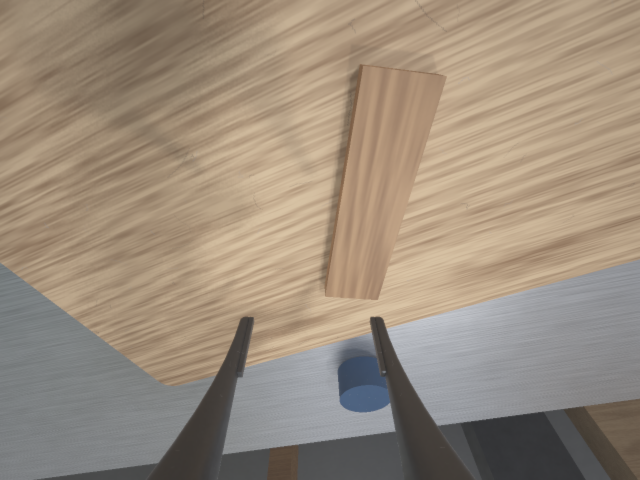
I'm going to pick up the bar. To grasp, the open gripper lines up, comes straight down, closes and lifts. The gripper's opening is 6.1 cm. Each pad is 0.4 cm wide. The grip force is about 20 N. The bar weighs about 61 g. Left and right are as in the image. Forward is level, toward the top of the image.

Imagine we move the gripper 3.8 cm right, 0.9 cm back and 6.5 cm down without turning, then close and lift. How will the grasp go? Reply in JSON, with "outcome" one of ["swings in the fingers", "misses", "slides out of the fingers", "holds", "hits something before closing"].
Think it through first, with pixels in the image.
Open fingertips: (323, 256) and (406, 257)
Their height above the table: 1.9 cm
Way in: clear.
Between the pads: nothing. They close 0.5 cm short of it.
Answer: {"outcome": "misses"}
